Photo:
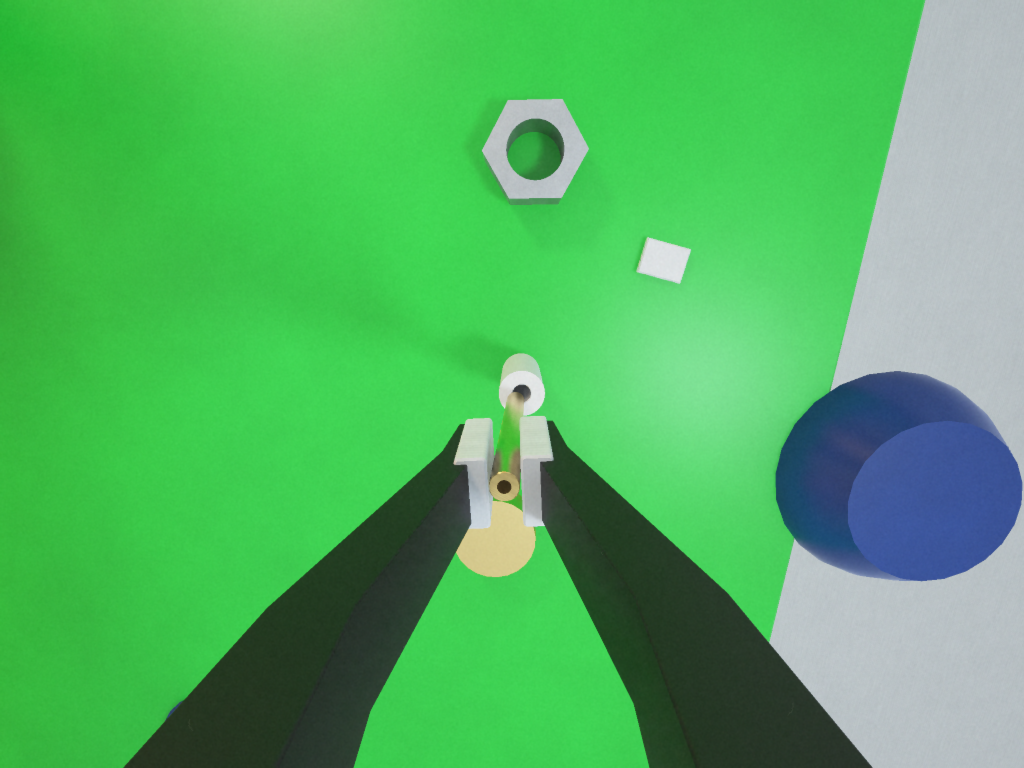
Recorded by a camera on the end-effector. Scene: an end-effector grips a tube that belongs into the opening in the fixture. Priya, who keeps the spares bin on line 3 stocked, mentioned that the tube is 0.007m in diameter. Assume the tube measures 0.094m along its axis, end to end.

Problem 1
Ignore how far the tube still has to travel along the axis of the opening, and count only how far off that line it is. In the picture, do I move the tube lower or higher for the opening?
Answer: Move it higher in the picture.

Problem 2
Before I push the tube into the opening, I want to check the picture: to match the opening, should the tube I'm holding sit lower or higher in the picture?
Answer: higher

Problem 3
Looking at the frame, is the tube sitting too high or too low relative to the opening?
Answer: Too low

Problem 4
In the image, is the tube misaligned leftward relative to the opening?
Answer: Yes
